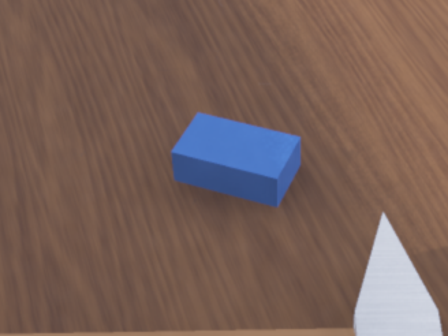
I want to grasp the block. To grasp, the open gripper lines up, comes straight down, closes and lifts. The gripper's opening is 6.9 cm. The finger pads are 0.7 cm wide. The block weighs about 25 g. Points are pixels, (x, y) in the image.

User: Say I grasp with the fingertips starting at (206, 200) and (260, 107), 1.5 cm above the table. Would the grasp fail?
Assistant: No.
